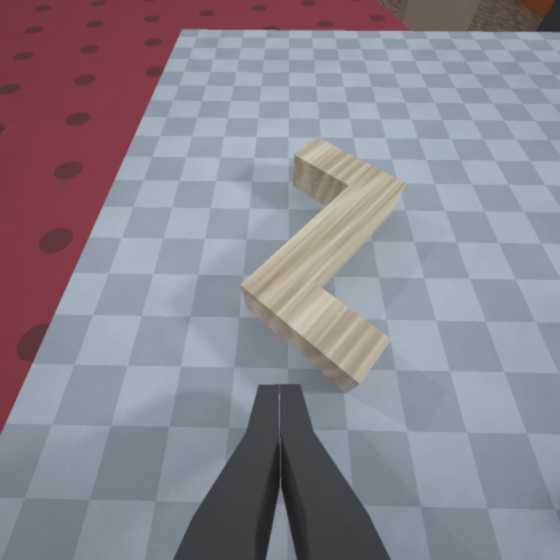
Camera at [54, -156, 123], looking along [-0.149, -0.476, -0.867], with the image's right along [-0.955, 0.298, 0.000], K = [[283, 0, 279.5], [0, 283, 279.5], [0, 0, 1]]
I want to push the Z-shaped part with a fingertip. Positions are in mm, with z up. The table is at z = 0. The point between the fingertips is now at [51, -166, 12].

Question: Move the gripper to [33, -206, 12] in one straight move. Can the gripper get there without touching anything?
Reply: No.

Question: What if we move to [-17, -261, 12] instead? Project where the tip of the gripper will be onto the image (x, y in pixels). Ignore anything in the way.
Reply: [345, 189]

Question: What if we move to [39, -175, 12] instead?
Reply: [301, 374]

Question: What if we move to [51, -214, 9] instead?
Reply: [248, 297]

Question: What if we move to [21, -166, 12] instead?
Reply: [354, 381]
